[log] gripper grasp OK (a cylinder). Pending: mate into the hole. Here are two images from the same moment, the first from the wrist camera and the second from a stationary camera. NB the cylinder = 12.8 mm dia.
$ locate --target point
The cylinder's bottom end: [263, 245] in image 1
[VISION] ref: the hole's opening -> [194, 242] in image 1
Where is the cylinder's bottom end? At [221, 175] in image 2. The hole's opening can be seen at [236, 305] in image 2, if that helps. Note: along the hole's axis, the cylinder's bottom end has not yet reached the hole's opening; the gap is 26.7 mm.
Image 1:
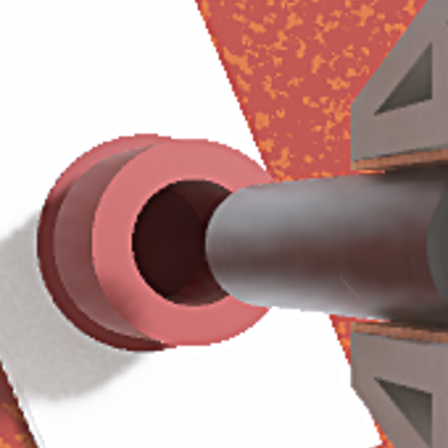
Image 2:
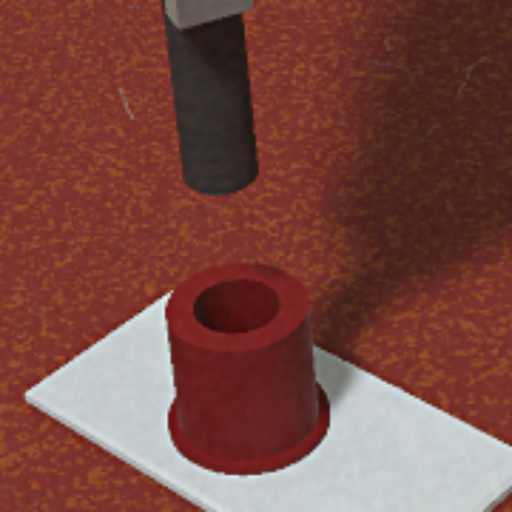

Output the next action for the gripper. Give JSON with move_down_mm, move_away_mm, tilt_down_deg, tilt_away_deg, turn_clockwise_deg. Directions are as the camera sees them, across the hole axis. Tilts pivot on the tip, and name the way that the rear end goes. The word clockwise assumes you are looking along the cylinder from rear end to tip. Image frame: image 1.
{"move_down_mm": -0.3, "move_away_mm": -0.1, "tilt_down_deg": 0, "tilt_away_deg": 0, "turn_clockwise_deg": 0}
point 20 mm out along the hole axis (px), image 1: [243, 242]
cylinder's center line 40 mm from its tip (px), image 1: [410, 245]
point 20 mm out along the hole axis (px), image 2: [226, 209]
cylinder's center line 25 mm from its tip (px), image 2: [206, 46]
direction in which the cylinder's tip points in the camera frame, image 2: [0.11, 0.89, 0.43]
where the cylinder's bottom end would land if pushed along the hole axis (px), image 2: [235, 305]
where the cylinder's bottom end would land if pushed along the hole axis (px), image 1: [195, 245]
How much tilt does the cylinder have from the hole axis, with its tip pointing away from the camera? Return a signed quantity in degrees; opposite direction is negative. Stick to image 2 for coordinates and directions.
0
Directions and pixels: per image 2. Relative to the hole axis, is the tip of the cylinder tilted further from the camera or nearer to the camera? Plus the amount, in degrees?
0 deg
